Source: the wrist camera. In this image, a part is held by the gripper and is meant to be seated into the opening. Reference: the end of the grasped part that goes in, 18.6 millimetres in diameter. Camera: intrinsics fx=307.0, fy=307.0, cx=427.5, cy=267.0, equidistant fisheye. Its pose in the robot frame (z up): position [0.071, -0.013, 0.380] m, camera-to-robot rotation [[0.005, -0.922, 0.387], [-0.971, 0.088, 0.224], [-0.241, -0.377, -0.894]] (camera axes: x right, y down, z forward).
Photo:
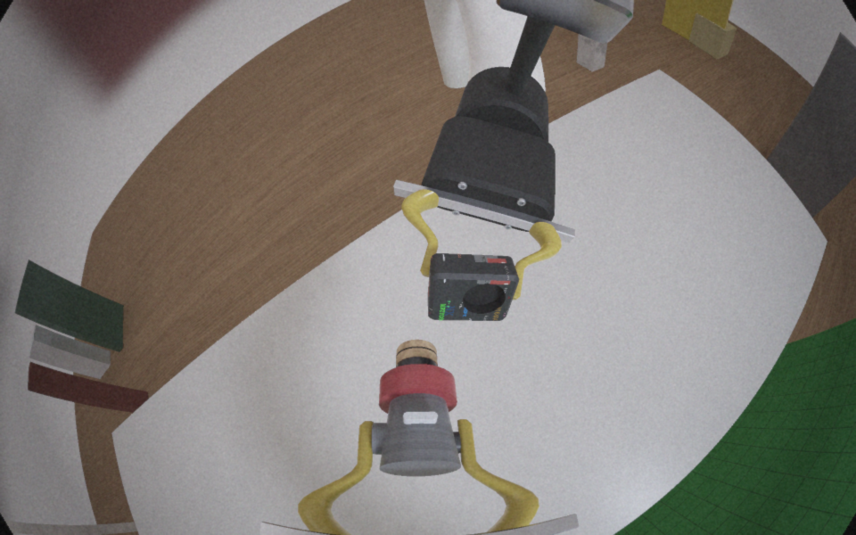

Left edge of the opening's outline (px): (462, 301)
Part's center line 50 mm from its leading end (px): (419, 456)
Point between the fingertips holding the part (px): (415, 422)
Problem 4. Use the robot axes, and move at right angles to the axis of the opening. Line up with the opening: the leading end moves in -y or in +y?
-y
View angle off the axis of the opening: 48°
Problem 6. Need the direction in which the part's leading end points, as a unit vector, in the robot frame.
[0.89, 0.16, -0.43]
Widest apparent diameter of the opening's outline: 44 px
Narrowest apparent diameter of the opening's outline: 29 px
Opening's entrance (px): (484, 299)
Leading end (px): (416, 350)
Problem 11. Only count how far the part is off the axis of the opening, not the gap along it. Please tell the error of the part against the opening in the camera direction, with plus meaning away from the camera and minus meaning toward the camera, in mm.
+8.9 mm
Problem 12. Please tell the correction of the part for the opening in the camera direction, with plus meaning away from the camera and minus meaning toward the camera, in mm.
-8.9 mm
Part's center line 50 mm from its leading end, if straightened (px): (415, 457)
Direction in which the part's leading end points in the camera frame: [-0.05, -0.65, 0.76]
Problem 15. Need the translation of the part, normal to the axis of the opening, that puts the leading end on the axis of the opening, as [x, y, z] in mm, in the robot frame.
[6.2, -34.2, 2.8]
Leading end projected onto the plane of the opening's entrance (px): (416, 317)
